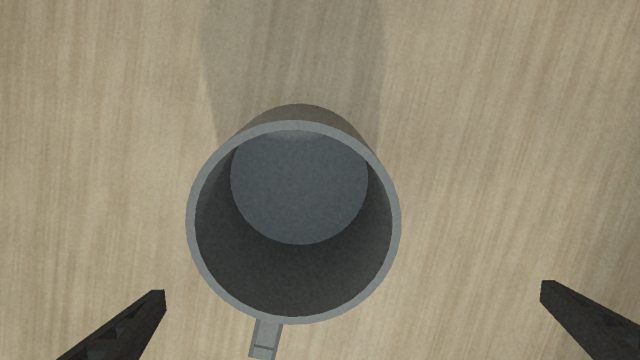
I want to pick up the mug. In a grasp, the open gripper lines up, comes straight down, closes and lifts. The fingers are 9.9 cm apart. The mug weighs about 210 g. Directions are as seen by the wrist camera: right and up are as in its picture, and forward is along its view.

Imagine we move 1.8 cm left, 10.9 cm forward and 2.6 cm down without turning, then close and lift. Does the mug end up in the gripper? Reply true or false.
true
